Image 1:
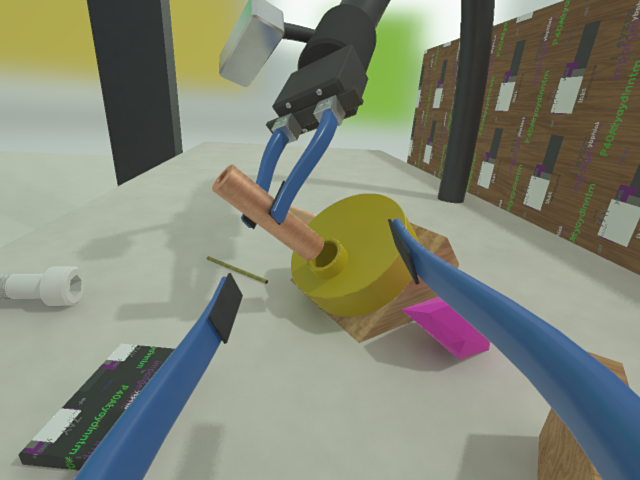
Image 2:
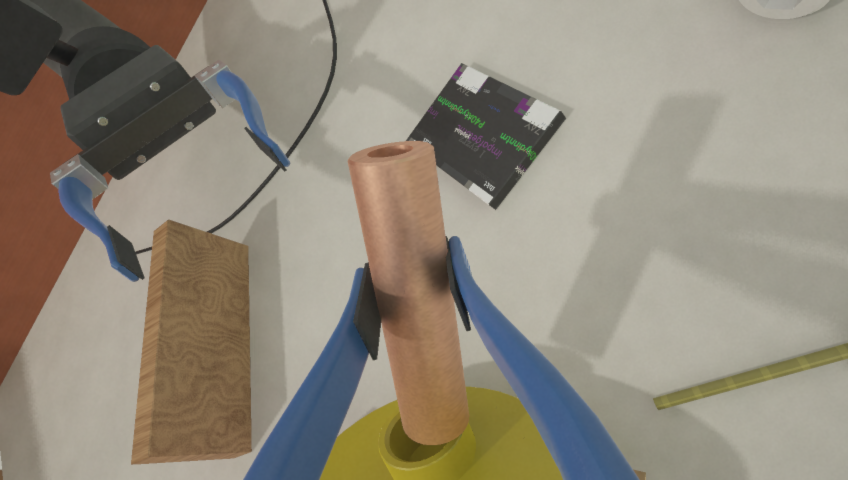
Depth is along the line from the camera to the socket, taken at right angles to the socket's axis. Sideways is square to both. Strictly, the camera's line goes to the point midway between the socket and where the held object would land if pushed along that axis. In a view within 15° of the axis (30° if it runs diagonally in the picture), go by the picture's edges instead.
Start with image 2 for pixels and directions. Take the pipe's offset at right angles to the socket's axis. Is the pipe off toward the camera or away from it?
toward

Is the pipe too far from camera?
No

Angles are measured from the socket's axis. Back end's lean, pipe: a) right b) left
a

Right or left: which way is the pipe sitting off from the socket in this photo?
right
